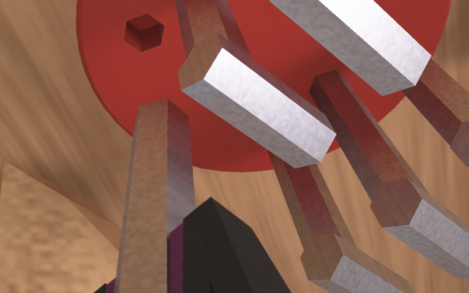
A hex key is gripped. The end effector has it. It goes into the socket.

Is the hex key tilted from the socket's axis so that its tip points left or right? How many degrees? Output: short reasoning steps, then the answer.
Tip at [161, 121]
30 mm back along its center line: [157, 256]
If it were straight, that would be at [173, 274]
The difference has a component of 15.3 px left
At about 8.59 px/mm, that's 15.3 / 8.59 = 1.8 mm
Its rear end leans asin(1.8 / 30) = 3° that way, so its tip points right
Final answer: Right, 3°
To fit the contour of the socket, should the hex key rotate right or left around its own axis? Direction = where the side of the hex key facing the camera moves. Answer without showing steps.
Left
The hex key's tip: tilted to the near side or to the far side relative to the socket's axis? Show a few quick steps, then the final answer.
Tip at [161, 121]
30 mm back along its center line: [157, 256]
If it were straight, that would be at [173, 274]
The difference has a component of 17.4 px to the near side
At about 5.66 px/mm, that's 17.4 / 5.66 = 3.1 mm
Its rear end leans asin(3.1 / 30) = 6° that way, so its tip points to the far side
Final answer: Far side
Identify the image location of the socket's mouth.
[144, 33]
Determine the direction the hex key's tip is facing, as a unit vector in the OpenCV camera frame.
[0.01, -0.40, 0.92]
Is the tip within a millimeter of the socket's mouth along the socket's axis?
No
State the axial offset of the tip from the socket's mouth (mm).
33.9 mm
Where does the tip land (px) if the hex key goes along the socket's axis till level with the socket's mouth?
[153, 33]
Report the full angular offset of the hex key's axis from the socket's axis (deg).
7°
